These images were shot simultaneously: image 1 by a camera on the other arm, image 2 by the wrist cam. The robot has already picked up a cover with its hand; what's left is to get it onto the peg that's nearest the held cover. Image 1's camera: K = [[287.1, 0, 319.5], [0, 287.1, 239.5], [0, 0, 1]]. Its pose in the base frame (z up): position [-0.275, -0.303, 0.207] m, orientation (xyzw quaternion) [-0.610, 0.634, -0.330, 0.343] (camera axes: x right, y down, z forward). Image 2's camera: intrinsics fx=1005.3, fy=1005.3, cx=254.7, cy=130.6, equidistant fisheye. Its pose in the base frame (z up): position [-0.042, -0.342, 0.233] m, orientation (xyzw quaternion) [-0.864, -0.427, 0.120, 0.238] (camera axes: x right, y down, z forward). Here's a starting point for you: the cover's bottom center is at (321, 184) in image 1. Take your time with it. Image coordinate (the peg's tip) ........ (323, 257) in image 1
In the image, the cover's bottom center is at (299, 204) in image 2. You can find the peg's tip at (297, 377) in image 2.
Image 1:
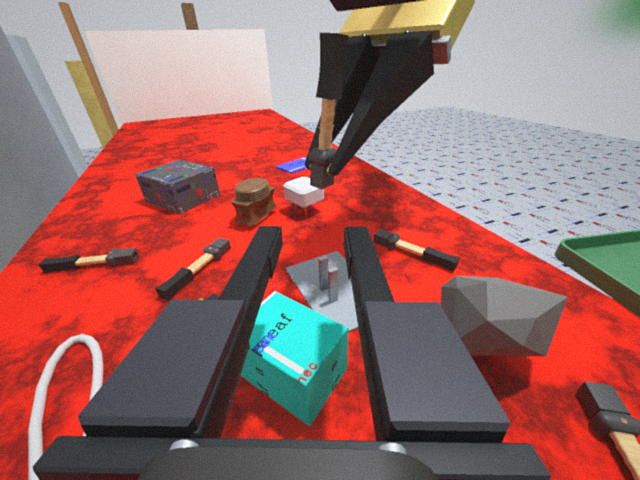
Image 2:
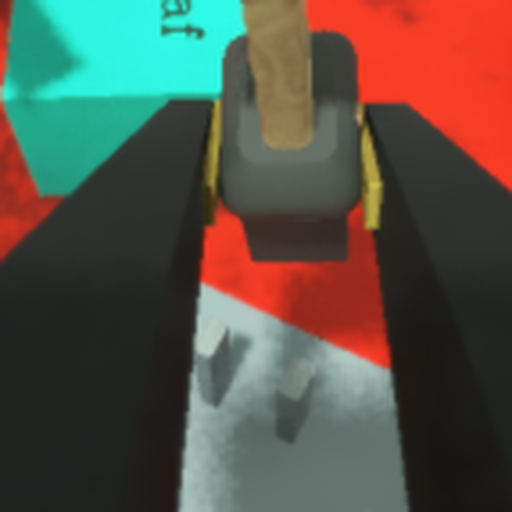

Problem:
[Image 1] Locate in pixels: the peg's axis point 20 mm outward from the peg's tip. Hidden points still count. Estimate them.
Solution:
(322, 238)
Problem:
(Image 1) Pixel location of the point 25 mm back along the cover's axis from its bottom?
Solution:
(324, 149)
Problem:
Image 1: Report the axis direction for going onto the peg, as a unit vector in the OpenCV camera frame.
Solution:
[0.03, 0.84, 0.55]
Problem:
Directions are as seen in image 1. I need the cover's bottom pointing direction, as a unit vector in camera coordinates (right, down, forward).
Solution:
[-0.07, 0.84, 0.54]
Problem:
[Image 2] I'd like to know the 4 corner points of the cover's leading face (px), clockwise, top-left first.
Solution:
(252, 149), (346, 147), (349, 262), (250, 264)
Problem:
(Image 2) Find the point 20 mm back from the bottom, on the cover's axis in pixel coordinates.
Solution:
(290, 128)
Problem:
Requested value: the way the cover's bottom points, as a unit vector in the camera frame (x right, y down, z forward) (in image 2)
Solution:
[0.08, 0.45, 0.89]
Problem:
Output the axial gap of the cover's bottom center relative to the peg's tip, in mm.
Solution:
67
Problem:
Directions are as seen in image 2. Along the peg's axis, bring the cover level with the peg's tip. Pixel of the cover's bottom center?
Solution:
(286, 372)
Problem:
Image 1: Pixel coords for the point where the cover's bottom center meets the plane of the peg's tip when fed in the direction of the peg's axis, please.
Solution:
(324, 259)
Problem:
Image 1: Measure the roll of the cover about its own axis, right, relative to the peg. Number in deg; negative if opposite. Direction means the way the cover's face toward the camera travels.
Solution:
26
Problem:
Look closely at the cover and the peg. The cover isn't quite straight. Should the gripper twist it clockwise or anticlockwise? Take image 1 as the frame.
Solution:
clockwise
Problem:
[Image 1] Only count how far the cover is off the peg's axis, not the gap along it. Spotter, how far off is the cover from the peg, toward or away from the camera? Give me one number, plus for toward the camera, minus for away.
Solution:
+2 mm
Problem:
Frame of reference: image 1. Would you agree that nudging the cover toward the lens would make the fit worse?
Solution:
Yes
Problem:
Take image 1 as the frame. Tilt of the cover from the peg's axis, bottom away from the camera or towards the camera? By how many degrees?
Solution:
1 degree towards
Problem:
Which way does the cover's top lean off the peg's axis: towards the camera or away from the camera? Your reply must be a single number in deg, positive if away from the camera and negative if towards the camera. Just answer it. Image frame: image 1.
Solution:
1
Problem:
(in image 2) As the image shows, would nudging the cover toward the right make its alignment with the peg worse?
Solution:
No
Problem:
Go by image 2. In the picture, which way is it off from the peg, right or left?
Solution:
left
